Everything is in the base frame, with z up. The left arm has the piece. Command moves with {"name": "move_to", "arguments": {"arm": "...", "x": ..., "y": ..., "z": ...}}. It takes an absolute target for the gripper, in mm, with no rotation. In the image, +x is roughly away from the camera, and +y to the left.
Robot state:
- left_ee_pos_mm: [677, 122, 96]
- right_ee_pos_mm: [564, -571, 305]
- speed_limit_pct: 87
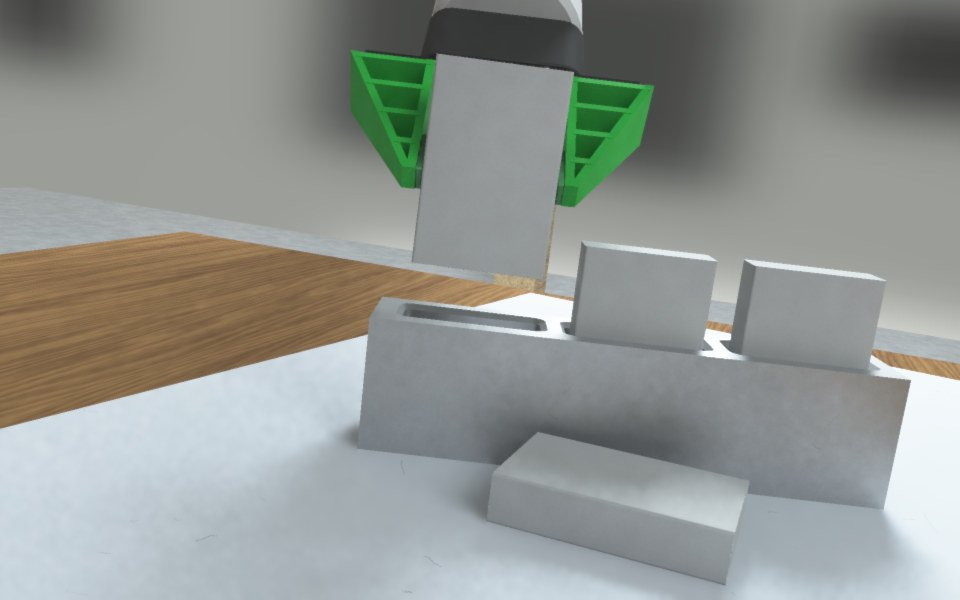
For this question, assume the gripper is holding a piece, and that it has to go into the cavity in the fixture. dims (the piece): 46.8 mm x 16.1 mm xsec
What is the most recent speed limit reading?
87%
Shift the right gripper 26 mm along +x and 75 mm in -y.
{"name": "move_to", "arguments": {"arm": "right", "x": 590, "y": -646, "z": 305}}
